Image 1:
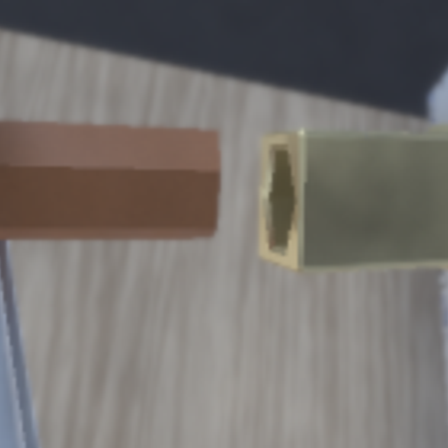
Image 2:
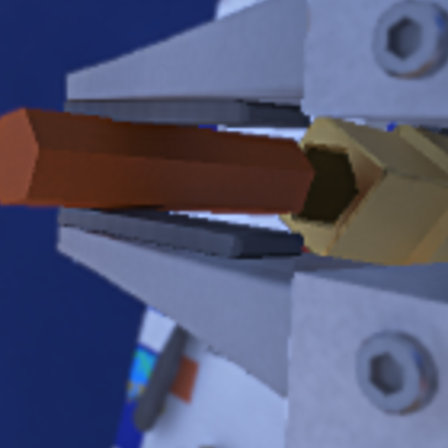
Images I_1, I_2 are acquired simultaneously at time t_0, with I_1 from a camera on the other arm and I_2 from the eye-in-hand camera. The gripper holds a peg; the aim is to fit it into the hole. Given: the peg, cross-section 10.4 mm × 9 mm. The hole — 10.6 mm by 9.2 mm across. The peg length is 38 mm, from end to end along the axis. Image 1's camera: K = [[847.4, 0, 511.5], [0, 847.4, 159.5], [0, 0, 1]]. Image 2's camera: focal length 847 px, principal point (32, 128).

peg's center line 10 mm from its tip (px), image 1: (92, 182)
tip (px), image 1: (215, 185)
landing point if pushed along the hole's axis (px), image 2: (309, 182)

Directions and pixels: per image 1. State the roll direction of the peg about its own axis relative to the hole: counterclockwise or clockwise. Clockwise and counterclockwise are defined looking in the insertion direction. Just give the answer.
counterclockwise
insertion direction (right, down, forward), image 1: [0.86, 0.01, 0.50]
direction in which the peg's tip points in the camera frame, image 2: [0.85, 0.08, 0.51]

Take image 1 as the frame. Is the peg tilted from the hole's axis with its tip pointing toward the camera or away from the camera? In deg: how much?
6° toward

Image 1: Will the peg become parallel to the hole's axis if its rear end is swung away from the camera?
no
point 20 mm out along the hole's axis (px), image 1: (32, 200)
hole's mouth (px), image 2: (318, 184)
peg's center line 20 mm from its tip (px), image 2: (154, 167)
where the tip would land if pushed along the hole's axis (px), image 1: (276, 185)

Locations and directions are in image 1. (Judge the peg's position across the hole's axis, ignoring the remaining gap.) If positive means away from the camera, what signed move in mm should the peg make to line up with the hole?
-0.6 mm

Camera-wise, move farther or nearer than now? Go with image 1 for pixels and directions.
Nearer
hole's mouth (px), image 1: (277, 198)
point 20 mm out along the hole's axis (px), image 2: (208, 163)
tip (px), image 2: (281, 177)
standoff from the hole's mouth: 5.5 mm

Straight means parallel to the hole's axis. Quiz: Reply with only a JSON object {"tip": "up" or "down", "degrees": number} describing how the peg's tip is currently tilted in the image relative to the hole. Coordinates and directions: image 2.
{"tip": "up", "degrees": 5}
